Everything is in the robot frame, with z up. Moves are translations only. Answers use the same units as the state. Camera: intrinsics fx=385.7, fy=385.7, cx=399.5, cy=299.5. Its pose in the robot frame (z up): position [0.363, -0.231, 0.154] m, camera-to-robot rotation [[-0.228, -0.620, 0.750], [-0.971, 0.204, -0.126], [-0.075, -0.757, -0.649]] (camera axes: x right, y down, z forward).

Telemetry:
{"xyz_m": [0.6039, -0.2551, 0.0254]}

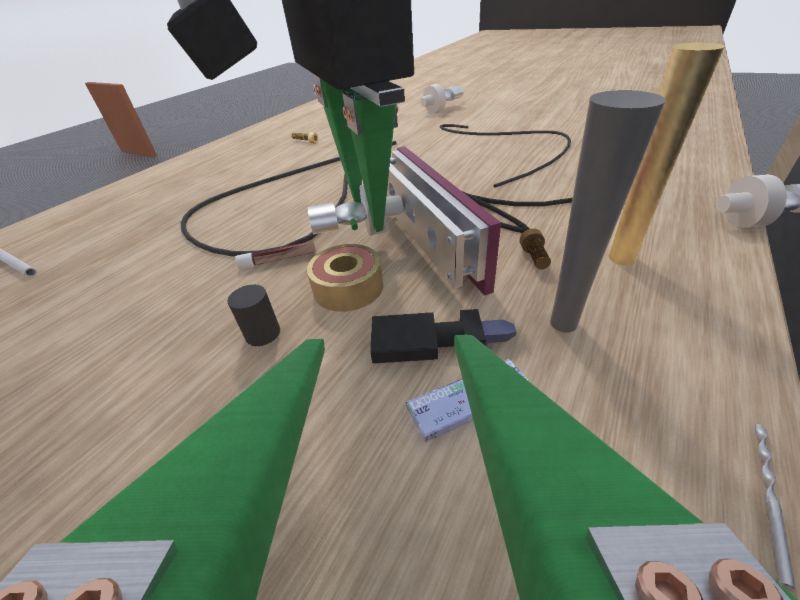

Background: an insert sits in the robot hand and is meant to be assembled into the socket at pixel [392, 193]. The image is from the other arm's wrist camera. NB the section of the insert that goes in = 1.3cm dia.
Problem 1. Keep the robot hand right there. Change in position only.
[0.0000, 0.0000, 0.0000]
